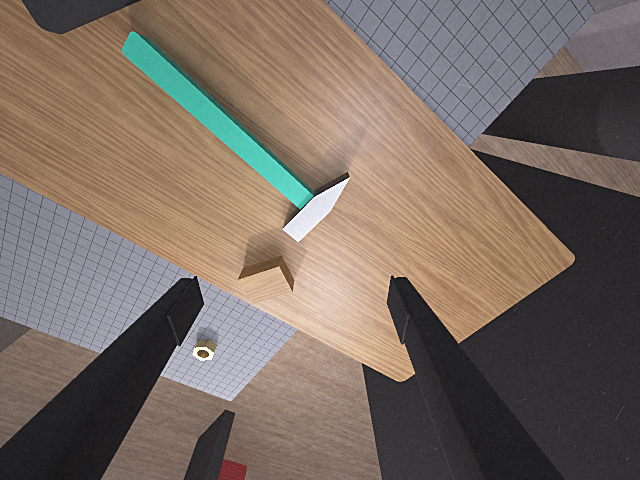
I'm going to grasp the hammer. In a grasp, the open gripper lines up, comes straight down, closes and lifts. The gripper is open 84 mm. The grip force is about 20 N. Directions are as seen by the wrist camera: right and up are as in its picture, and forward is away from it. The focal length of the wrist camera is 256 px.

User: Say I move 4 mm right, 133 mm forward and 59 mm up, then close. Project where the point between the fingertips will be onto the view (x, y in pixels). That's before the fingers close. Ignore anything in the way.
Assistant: [312, 202]

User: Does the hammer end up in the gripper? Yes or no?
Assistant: Yes

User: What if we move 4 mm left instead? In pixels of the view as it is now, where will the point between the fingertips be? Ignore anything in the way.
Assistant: [285, 289]

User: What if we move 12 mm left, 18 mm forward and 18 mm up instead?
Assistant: [275, 248]

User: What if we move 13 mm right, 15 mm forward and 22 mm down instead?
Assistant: [323, 327]

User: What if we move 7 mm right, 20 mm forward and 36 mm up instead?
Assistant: [312, 213]

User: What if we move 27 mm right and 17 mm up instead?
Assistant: [355, 251]

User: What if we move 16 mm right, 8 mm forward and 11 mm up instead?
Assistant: [330, 263]

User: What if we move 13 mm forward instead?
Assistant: [297, 284]
